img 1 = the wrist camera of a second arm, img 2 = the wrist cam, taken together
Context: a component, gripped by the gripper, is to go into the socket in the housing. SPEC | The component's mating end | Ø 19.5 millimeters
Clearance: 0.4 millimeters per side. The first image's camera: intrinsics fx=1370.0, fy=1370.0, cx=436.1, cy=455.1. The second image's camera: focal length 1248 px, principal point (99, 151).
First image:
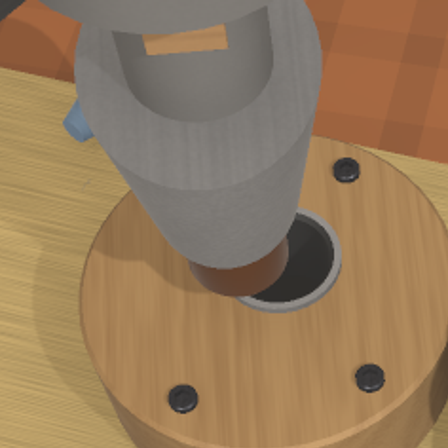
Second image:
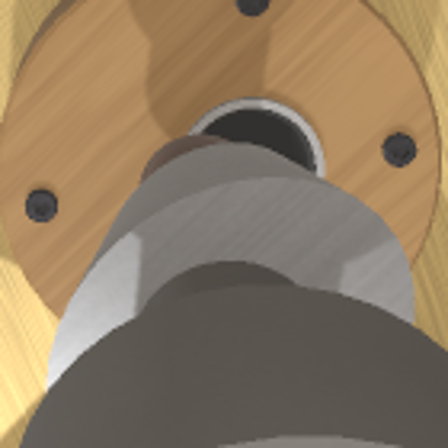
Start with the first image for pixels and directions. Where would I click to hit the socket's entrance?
(279, 256)
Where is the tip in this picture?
(238, 255)
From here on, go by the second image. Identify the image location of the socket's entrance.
(251, 171)
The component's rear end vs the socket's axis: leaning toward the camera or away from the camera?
away
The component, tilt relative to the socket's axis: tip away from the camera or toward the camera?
toward
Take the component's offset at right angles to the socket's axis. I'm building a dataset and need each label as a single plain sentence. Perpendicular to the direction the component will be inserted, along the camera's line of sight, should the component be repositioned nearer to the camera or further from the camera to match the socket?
It should be repositioned further from the camera.
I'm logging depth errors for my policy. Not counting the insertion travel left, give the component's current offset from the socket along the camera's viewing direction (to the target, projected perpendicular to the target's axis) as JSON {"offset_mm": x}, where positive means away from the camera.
{"offset_mm": -3.3}
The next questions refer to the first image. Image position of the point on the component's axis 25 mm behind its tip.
(223, 180)
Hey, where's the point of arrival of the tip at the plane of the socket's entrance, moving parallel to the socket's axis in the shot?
(246, 288)
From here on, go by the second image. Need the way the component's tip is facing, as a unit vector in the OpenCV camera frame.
[0.01, -0.31, 0.95]
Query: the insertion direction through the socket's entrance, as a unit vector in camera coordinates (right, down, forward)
[0.01, -0.26, 0.97]
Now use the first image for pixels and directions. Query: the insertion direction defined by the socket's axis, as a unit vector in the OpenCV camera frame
[0.01, 0.43, 0.90]
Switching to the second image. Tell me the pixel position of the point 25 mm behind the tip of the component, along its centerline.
(209, 248)
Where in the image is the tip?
(198, 189)
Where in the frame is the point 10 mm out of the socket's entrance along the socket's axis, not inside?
(257, 188)
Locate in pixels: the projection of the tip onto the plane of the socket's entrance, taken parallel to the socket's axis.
(193, 170)
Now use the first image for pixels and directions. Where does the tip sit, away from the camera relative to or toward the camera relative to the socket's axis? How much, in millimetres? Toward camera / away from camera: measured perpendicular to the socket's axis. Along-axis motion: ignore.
5.9 mm toward
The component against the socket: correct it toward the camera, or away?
away
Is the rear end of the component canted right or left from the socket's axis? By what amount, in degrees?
1° right
